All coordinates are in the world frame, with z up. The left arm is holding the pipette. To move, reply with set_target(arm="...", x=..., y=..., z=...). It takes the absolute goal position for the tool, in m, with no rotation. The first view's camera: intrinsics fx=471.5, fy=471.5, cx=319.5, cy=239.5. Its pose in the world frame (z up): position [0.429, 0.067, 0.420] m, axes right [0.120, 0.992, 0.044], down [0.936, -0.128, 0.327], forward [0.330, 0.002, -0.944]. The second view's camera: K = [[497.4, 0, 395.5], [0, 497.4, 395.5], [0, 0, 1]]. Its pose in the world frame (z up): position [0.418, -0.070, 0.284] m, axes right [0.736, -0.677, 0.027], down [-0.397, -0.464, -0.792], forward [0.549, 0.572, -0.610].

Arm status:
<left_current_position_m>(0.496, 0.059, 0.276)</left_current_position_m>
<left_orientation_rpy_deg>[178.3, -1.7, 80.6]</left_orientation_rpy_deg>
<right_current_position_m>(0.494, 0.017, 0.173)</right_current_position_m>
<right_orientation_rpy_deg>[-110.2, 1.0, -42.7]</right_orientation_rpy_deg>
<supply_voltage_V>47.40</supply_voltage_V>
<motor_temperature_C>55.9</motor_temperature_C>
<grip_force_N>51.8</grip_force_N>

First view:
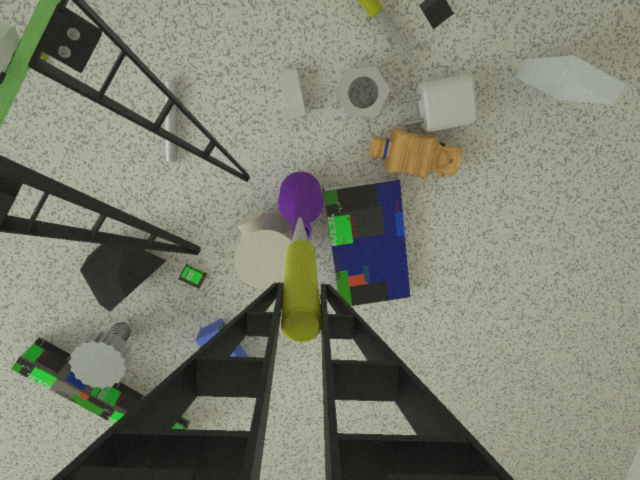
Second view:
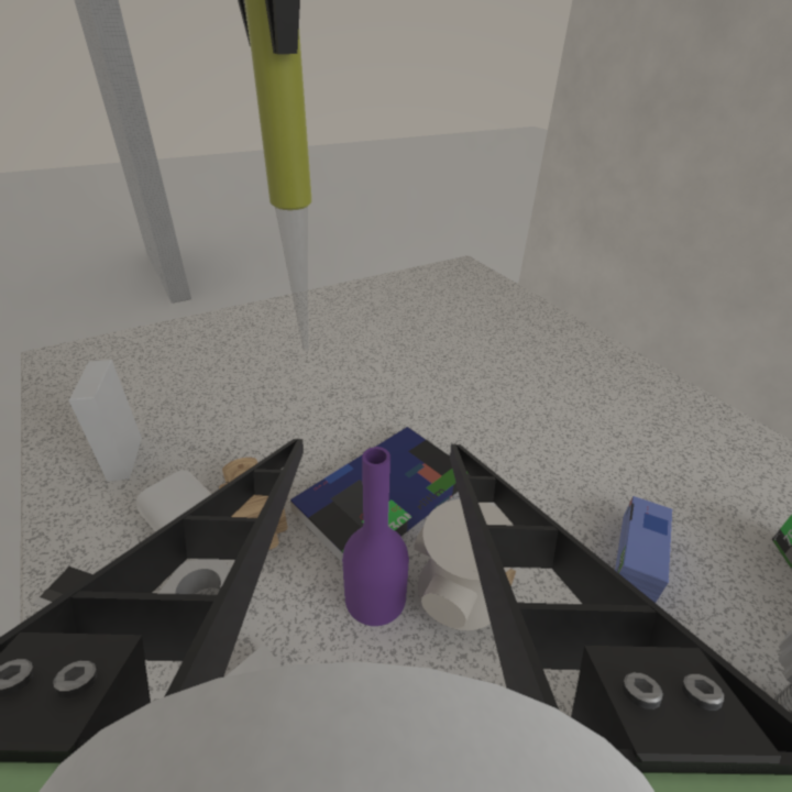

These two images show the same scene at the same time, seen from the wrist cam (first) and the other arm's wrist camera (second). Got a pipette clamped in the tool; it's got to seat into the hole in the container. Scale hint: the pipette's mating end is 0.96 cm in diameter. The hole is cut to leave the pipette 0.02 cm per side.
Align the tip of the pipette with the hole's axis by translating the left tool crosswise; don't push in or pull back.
set_target(arm="left", x=0.526, y=0.056, z=0.276)
